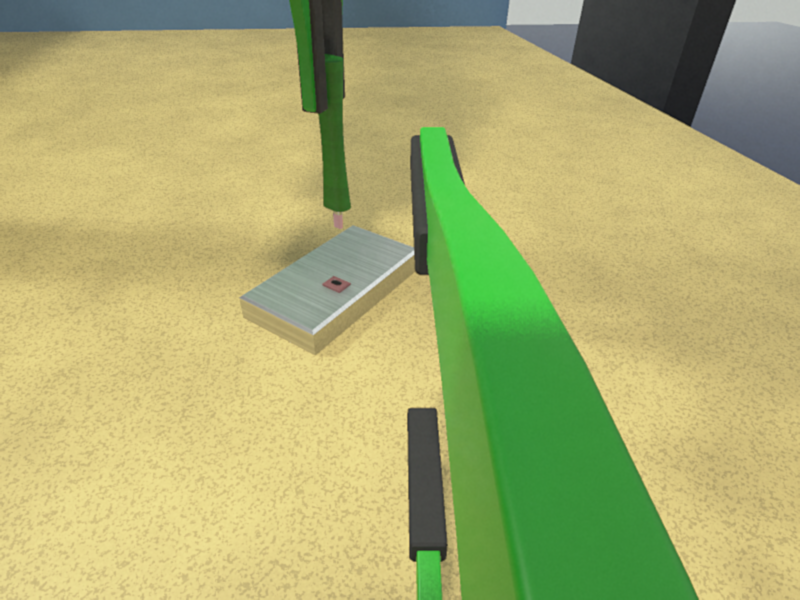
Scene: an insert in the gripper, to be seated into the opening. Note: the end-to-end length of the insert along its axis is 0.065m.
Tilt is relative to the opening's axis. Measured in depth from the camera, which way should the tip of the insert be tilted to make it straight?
Toward the camera
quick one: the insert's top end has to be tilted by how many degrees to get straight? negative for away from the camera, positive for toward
-2°
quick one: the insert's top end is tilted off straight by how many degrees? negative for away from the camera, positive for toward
+2°
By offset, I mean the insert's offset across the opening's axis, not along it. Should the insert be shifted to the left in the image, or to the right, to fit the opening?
It should be shifted to the left.
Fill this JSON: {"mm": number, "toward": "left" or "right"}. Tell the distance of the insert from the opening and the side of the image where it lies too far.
{"mm": 2.4, "toward": "right"}
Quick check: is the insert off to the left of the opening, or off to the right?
It's off to the right.
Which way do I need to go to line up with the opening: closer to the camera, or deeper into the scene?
Closer to the camera.
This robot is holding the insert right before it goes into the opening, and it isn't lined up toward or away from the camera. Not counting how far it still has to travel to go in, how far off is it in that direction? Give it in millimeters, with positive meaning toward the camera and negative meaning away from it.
-8.7 mm
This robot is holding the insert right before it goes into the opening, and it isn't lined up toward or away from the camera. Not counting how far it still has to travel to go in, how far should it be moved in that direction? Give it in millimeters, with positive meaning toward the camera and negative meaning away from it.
+8.7 mm
